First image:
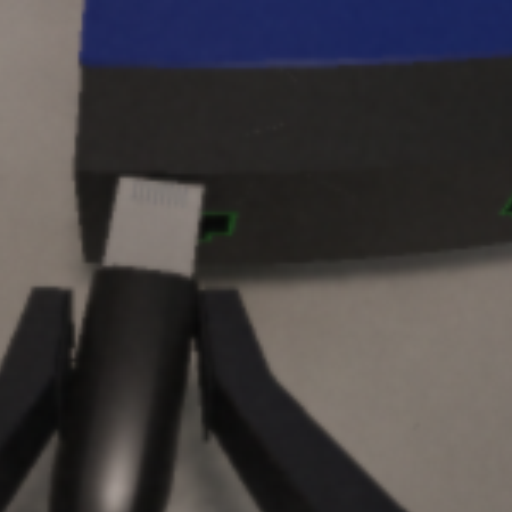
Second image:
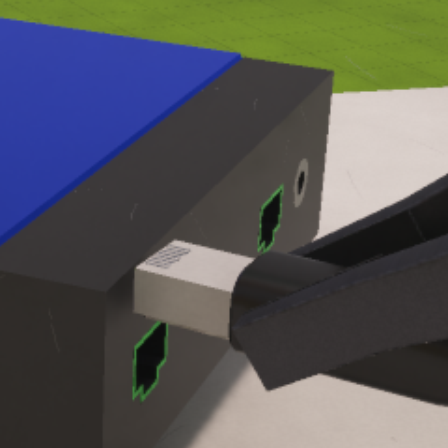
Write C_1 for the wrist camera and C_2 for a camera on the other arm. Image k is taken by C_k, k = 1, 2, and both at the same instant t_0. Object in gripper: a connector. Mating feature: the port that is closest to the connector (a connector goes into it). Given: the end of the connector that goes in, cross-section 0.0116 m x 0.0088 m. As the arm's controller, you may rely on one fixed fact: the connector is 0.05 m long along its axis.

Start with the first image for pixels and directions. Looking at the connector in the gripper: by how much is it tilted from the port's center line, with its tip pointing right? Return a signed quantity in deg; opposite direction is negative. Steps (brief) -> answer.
Tip at (161, 191)
30 mm back along its center line: (128, 386)
If it were straight, that would be at (159, 389)
The difference has a component of 30.5 px left
At about 8.07 px/mm, that's 30.5 / 8.07 = 3.8 mm
Its rear end leans asin(3.8 / 30) = 7° that way, so its tip points right
So: +7
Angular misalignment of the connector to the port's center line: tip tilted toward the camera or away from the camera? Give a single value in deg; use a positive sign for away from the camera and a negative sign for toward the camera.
+1
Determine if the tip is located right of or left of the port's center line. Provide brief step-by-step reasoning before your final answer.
Tip at (161, 191), port at (191, 224)
Gap along the axis ≈ 1.8 mm
Pushed straight in, it lands at (161, 180)
Its miss has a component of 29.7 px left
Scale that way ≈ 6.65 px/mm
Offset = 29.7 / 6.65 = 4.5 mm
So: Left
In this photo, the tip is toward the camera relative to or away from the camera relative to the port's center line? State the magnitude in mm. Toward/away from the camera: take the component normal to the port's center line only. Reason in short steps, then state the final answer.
The first image: tip at (161, 191), port at (191, 224)
The second image: tip at (153, 275), port at (150, 354)
Let g be the gap along the axis, d the offset away from the first image's camera, and s the offset to the right in the first image
s ≈ -4.5 mm
In the first image it looks -5.0 mm out along the axis: 0.9 g + 0.43 d + 0.01 s = -5.0
In the second image it looks -10.8 mm across the axis (down is positive): 0.85 d - 0.52 s = -10.8
Solving: g = 1.9 mm, d = -15.5 mm
So: 15.5 mm toward
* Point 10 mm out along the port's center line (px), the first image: (191, 280)
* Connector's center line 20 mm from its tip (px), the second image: (284, 308)
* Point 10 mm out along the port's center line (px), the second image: (214, 367)
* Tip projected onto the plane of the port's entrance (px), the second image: (141, 272)
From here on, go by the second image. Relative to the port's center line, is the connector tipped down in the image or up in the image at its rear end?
Down
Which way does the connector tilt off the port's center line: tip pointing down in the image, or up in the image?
Up
